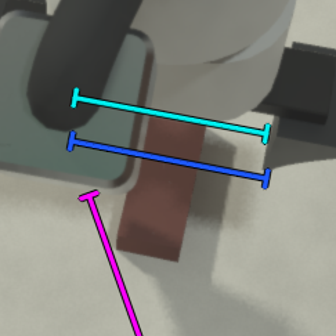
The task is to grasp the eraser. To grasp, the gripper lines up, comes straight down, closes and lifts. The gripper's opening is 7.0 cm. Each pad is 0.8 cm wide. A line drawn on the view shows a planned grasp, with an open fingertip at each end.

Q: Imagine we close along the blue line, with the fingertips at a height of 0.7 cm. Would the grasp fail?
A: No
